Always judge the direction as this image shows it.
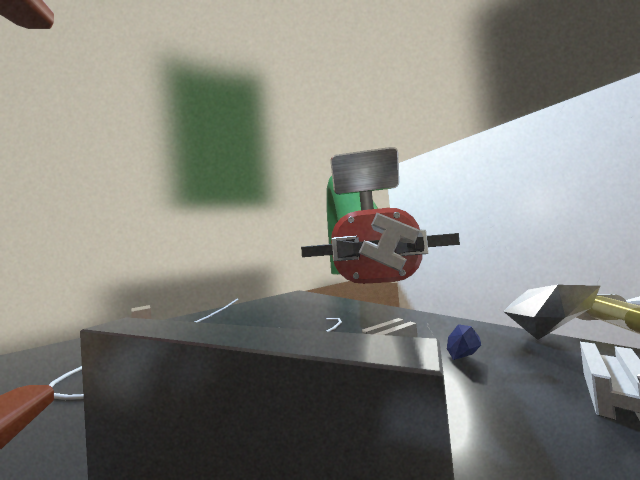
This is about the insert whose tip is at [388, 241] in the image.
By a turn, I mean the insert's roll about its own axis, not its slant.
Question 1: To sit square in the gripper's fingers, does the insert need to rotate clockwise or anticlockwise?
anticlockwise
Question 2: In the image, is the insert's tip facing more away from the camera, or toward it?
toward
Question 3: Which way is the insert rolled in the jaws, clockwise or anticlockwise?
clockwise
